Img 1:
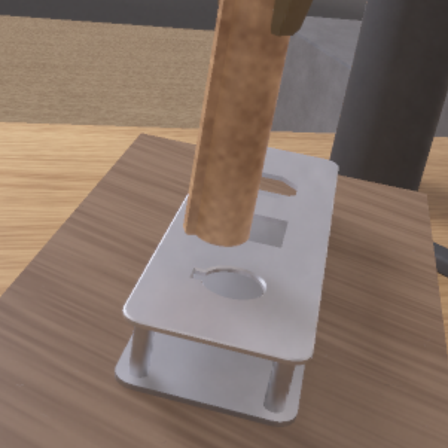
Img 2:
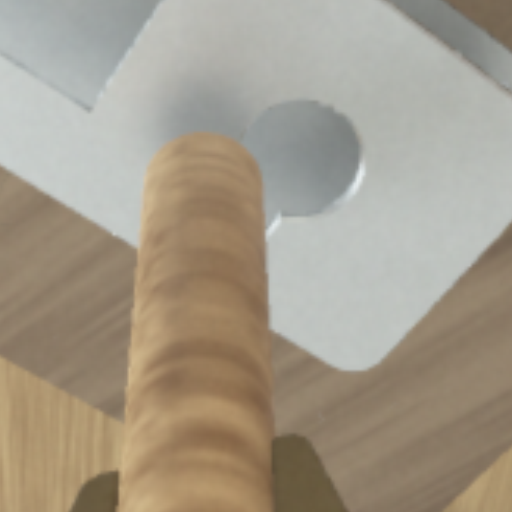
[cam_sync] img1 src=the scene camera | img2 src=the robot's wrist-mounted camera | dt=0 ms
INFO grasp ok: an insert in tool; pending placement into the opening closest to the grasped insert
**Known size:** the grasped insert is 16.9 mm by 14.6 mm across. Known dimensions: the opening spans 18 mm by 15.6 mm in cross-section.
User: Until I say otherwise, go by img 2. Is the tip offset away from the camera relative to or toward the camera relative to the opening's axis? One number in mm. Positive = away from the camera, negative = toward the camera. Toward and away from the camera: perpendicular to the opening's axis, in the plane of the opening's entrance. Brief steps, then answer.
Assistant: Img 2: tip at (203, 185), opening at (299, 163)
Img 1: tip at (220, 234), opening at (233, 282)
Let g be the gap along the axis, d the offset away from img 2's camera, and s the offset to the right in img 2
s ≈ -11.9 mm
In img 2 it looks 1.3 mm out along the axis: 0.46 g + 0.89 d + 0.06 s = 1.3
In img 1 it looks 11.2 mm out along the axis: 0.88 g - 0.27 d - 0.39 s = 11.2
Solving: g = 7.0 mm, d = -1.4 mm
So: -1.4
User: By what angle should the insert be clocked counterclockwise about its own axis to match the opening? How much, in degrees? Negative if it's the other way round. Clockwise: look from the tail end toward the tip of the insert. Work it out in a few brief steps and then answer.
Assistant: Across its tip, its midline runs from (151, 174) to (254, 197)
Matched to the opening, that would run from (158, 157) to (246, 213)
So it's rolled about 21° counterclockwise
So: -21
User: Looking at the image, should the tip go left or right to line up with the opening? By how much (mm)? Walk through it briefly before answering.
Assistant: Tip at (203, 185), opening at (299, 163)
Gap along the axis ≈ 7.0 mm
Pushed straight in, it lands at (203, 158)
Its miss has a component of 95.3 px left
Scale that way ≈ 7.98 px/mm
Offset = 95.3 / 7.98 = 11.9 mm
So: right, 11.9 mm
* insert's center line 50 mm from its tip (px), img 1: (256, 41)
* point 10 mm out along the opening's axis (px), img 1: (240, 246)
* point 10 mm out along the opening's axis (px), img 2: (302, 202)
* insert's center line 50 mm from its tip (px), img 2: (199, 441)
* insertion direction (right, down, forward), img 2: [0.01, -0.68, 0.73]
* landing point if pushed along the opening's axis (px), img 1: (215, 258)
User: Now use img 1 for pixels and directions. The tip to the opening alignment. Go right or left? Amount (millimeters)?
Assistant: right, 5.5 mm
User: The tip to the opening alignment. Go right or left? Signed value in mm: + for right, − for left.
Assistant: 5.5
